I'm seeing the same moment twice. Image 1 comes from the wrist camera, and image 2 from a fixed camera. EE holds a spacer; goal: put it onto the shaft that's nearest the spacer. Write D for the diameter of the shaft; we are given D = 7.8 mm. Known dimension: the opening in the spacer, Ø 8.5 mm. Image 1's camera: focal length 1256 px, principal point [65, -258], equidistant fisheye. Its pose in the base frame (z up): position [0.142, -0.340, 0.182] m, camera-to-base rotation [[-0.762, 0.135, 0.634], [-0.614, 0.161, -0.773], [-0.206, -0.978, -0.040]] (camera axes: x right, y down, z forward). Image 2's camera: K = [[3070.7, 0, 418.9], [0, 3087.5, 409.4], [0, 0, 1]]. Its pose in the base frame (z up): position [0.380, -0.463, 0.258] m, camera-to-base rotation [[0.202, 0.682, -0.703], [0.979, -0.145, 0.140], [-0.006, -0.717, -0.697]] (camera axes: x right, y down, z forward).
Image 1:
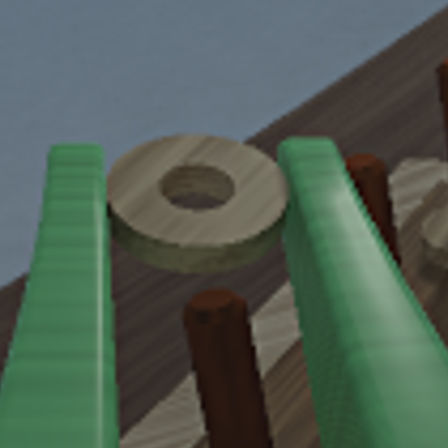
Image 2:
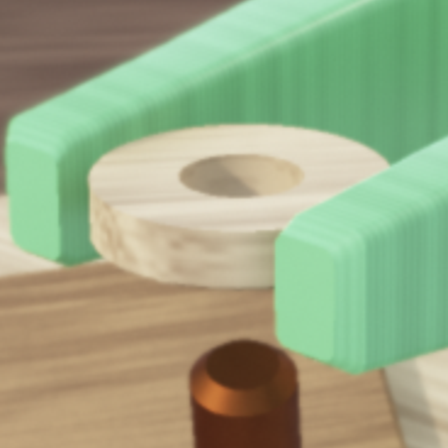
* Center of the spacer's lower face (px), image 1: [195, 215]
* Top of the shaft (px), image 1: [211, 298]
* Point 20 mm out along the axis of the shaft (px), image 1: [181, 146]
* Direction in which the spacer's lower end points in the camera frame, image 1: [0.00, 0.95, 0.31]
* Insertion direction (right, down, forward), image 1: [0.21, 0.98, 0.04]
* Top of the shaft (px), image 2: [242, 364]
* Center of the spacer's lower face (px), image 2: [242, 234]
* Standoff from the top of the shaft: 11.5 mm
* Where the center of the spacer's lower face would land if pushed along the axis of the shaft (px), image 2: [249, 359]
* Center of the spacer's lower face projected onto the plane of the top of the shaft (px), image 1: [212, 301]

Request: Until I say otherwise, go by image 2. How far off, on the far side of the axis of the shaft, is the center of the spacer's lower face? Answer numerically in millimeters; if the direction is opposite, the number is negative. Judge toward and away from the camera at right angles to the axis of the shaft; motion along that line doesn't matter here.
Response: +0.5

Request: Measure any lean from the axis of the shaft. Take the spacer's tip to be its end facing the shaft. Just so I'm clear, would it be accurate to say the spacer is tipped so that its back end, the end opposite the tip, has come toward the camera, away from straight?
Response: No

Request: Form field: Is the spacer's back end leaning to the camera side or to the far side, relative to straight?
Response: The back end leans 19° to the far side.

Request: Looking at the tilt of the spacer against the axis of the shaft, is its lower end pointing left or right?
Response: Left

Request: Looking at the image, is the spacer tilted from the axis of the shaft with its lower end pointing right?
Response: No
